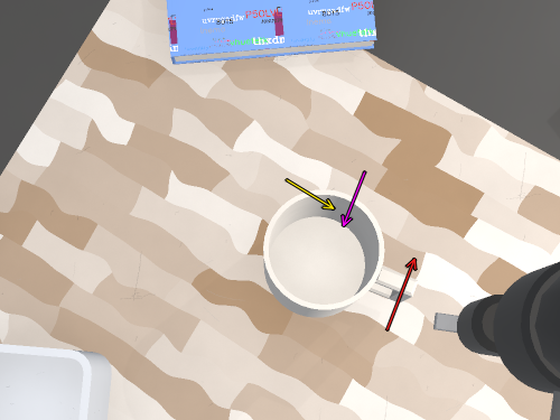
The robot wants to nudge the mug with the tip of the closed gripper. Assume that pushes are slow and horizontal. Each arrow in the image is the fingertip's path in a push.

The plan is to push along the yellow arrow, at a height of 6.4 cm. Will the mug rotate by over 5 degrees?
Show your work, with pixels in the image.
The push goes from (286, 180) to (333, 208).
In the image, it goes mostly right.
The center of mass is at (327, 261).
The push's line passes above the center of mass.
Pushing right, above the center of mass, turns it clockwise.
Answer: Yes
